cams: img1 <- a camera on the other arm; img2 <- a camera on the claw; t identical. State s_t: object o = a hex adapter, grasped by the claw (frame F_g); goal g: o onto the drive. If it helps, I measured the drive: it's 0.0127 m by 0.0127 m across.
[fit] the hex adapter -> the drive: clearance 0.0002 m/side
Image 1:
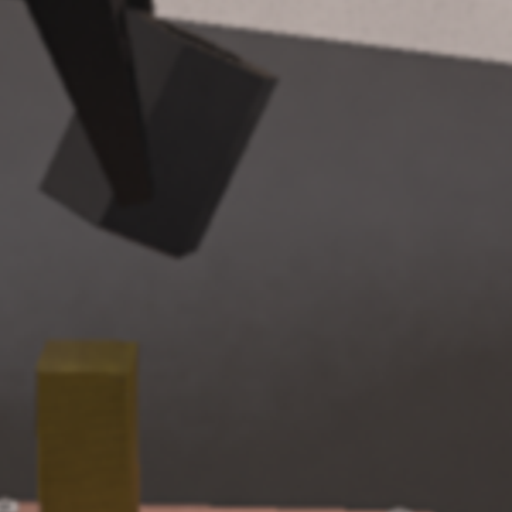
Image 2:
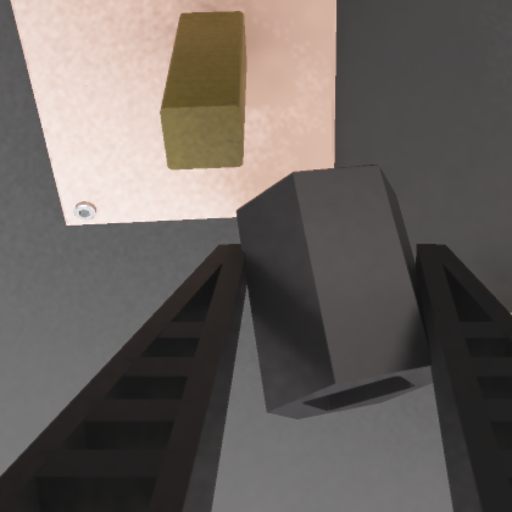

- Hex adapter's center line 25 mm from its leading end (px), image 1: (193, 62)
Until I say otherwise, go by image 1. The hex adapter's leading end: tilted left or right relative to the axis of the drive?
Left
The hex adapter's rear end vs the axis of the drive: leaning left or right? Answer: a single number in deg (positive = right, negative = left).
25
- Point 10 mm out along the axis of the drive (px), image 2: (198, 178)
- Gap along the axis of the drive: 14 mm
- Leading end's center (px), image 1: (118, 222)
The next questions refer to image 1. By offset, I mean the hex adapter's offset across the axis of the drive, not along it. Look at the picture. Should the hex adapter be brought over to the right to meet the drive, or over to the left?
left
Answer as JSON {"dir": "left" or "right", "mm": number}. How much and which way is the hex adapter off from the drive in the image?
{"dir": "right", "mm": 5}
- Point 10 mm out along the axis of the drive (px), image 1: (86, 285)
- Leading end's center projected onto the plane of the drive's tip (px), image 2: (313, 145)
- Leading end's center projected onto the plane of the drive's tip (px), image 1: (119, 312)
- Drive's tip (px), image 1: (87, 355)
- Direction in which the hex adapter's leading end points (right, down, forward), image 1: [-0.43, 0.89, 0.15]
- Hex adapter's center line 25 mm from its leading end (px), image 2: (355, 371)
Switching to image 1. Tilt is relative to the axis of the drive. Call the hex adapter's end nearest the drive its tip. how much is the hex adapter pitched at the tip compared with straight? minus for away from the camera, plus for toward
+6°
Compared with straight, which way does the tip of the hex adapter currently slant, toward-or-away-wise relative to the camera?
Toward the camera
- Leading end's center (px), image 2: (318, 200)
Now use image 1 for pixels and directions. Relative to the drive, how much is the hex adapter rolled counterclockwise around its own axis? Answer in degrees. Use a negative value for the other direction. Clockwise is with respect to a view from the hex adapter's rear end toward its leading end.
20
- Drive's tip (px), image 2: (202, 138)
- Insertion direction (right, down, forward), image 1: [-0.01, 0.95, 0.31]
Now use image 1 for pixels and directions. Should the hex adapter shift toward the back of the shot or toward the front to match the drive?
Toward the front
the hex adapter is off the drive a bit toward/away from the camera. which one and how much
away, 18 mm
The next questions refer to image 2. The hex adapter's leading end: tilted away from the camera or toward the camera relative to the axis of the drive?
Toward
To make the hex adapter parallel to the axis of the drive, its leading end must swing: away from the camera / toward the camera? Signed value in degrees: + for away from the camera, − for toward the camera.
24
